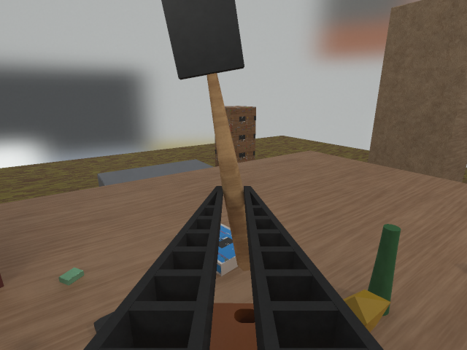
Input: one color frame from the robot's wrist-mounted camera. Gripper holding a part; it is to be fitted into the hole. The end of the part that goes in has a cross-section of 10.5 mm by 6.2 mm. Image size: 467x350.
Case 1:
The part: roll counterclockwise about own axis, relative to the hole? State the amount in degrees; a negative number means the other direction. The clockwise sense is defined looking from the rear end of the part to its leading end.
1
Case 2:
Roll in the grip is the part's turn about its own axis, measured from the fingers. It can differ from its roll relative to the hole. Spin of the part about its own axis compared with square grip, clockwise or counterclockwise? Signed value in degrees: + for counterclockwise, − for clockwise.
0
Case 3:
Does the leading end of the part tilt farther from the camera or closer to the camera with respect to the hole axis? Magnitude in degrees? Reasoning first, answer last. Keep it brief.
Leading end at (247, 268)
50 mm back along its center line: (232, 188)
If it were straight, that would be at (248, 186)
The difference has a component of 1.1 px closer to the camera
At about 0.65 px/mm, that's 1.1 / 0.65 = 1.7 mm
Its rear end leans asin(1.7 / 50) = 2° that way, so its leading end points farther from the camera
Answer: farther, 2°
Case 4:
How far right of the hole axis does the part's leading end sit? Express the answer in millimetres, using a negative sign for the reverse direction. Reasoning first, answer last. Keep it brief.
Leading end at (247, 268), hole at (246, 315)
Gap along the axis ≈ 28.0 mm
Pushed straight in, it lands at (246, 307)
Its miss has a component of 0.2 px left
Scale that way ≈ 1.68 px/mm
Offset = 0.2 / 1.68 = 0.1 mm
Answer: -0.1
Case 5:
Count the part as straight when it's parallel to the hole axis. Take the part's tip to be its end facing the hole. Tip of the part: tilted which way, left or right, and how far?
10° to the right
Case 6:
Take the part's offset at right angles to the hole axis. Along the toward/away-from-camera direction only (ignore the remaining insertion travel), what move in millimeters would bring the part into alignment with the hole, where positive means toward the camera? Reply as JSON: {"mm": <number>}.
{"mm": 6.0}
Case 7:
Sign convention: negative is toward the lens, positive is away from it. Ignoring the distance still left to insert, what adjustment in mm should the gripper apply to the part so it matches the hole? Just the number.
-6.0
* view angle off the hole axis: 45°
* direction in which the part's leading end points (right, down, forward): [0.17, 0.94, 0.31]
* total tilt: 10°
